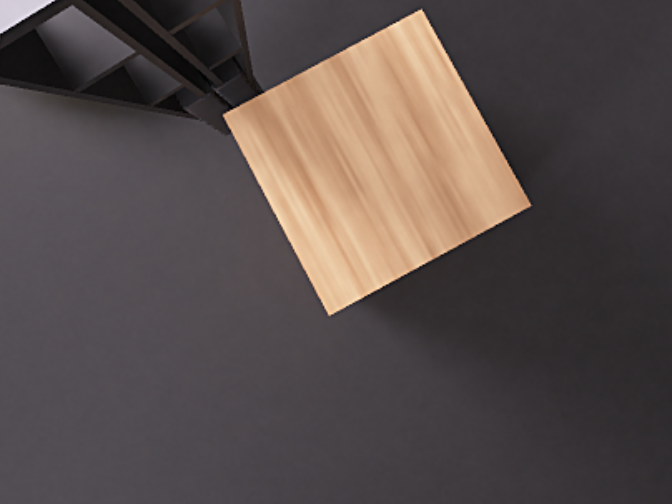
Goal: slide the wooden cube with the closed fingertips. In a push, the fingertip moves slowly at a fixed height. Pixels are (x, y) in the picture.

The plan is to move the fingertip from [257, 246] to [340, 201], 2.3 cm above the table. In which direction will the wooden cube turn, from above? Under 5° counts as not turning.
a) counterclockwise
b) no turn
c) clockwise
b
